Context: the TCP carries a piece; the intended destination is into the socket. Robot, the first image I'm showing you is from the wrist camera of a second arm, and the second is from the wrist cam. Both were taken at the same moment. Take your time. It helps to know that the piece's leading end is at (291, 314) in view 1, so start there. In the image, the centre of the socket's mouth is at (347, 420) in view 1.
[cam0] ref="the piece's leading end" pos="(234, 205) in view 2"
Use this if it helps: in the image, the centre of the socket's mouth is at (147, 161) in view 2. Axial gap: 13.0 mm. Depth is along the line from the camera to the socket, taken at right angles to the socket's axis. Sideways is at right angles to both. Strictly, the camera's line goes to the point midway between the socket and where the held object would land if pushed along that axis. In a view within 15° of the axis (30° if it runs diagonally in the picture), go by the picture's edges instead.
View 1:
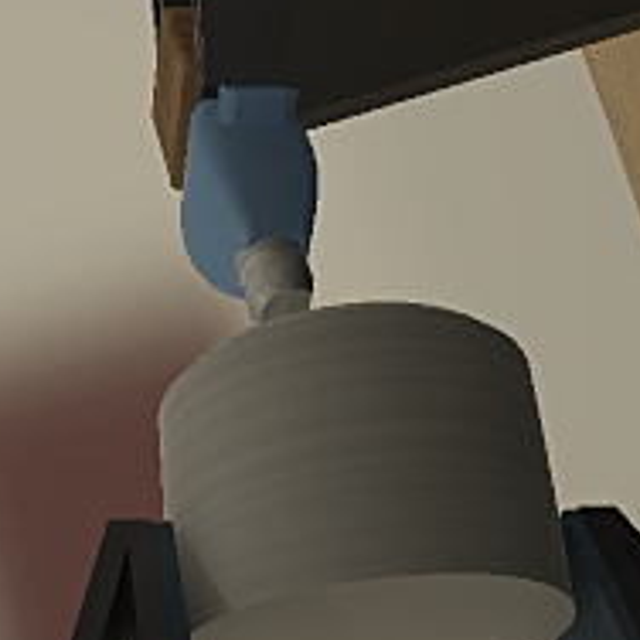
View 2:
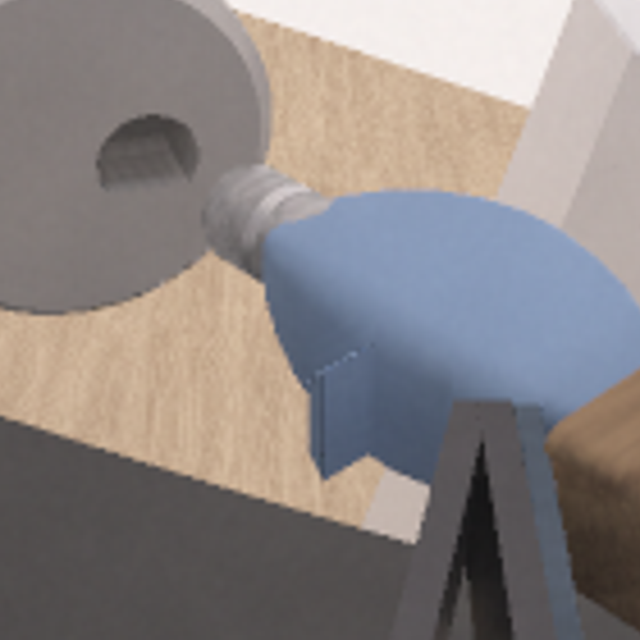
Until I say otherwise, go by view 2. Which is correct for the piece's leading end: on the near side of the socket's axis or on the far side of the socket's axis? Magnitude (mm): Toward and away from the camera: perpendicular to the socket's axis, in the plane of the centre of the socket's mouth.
near side, 1.7 mm
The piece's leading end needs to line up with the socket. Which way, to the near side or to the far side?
far side
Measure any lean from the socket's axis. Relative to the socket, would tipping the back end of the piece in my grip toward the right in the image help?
No
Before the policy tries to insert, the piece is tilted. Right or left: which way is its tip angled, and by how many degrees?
Left, 22 degrees
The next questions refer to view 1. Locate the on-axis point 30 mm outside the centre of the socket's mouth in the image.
(308, 152)
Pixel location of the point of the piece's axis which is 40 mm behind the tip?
(218, 120)
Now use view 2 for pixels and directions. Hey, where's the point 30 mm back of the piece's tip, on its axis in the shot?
(543, 387)
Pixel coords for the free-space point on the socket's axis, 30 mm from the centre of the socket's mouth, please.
(258, 388)
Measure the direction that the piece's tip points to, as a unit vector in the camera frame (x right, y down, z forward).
[-0.64, -0.32, 0.70]
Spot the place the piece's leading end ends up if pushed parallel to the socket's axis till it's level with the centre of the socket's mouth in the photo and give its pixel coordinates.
(187, 120)
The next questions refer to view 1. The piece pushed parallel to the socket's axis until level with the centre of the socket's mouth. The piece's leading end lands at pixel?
(305, 437)
